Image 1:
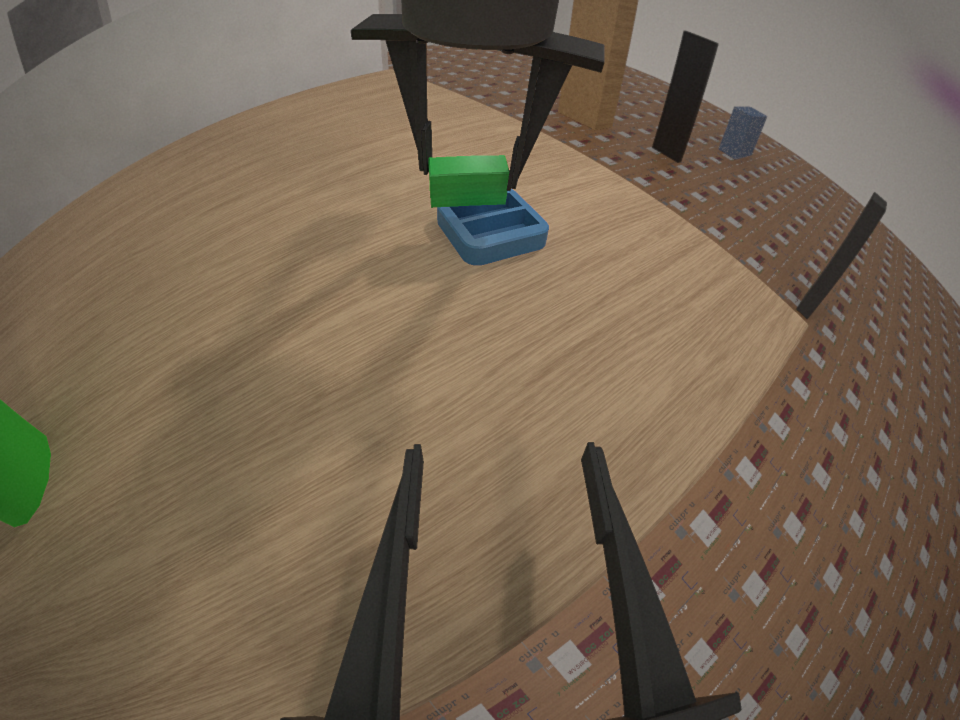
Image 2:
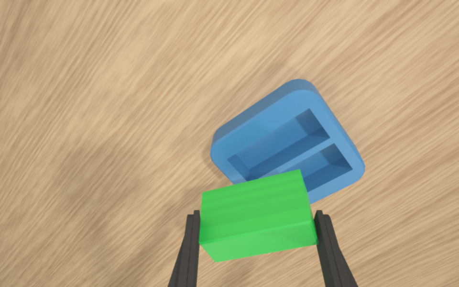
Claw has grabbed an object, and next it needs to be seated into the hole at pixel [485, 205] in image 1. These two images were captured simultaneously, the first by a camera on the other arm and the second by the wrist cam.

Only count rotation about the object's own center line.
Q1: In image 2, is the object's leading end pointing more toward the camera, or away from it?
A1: Away
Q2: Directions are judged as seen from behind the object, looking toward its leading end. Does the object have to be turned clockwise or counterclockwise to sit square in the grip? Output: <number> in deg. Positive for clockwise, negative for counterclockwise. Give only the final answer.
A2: 20
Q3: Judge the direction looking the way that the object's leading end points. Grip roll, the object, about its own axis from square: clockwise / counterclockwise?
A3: Counterclockwise
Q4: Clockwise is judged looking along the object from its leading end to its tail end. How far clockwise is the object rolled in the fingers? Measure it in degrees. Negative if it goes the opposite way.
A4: 20
